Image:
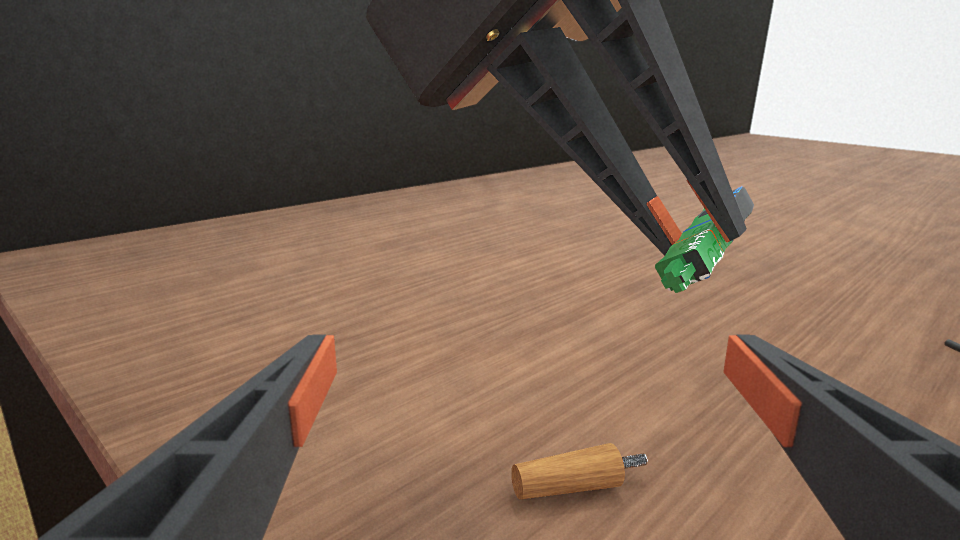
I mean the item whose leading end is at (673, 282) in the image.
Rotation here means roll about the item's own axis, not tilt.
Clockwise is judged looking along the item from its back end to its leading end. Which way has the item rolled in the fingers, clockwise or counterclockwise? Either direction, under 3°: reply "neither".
counterclockwise
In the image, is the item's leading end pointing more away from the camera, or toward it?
toward
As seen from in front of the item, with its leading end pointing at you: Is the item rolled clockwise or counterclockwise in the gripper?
clockwise
